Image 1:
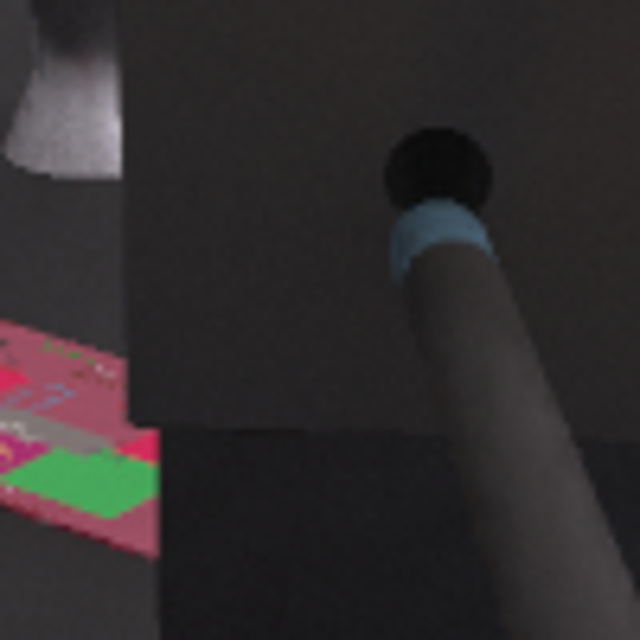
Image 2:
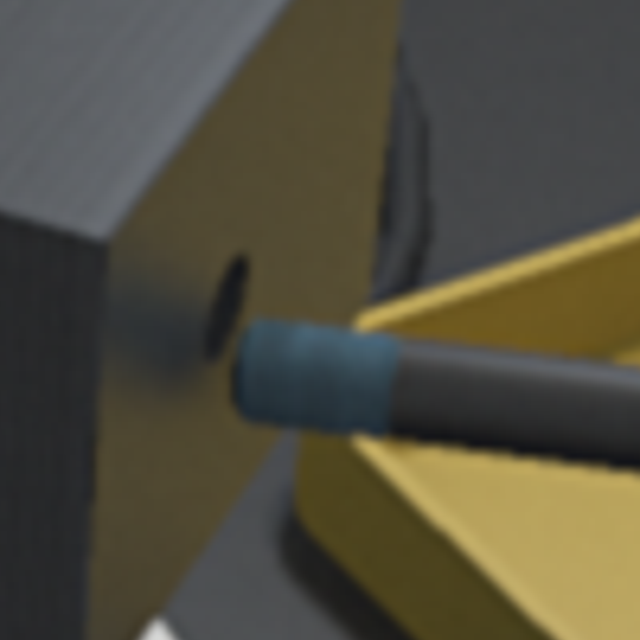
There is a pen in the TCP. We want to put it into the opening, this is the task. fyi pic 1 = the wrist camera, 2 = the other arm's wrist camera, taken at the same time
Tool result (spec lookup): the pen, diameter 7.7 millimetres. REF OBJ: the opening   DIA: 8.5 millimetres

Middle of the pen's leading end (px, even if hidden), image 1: [437, 245]
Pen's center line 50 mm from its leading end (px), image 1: [512, 451]
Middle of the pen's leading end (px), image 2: [240, 369]
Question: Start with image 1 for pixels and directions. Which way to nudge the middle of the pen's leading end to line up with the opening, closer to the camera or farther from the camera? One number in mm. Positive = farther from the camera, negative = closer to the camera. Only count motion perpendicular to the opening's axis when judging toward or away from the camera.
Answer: -5.0
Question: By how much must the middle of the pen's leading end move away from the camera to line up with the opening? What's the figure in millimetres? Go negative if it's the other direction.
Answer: -5.0
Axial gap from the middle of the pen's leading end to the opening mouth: 1.4 mm
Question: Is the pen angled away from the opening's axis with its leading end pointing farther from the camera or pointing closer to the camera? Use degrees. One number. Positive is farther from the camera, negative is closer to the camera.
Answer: 6
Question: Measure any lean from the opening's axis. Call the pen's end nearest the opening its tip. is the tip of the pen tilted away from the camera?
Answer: yes
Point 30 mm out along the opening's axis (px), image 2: [616, 419]
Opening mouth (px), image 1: [438, 178]
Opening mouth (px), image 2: [226, 308]
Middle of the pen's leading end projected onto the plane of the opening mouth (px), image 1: [437, 239]
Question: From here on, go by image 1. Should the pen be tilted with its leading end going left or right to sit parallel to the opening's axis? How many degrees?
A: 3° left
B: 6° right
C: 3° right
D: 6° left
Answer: B
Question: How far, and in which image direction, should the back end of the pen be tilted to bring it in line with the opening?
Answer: 6° to the left
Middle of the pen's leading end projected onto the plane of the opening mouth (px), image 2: [222, 364]
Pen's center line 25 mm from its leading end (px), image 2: [573, 412]
